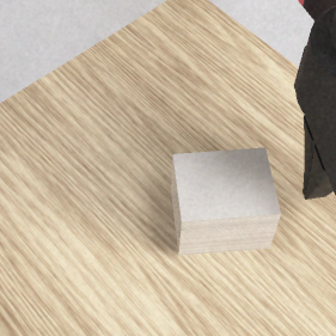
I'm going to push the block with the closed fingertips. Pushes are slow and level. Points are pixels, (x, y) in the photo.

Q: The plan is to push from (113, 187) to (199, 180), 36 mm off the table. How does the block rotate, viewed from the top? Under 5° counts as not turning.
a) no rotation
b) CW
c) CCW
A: b
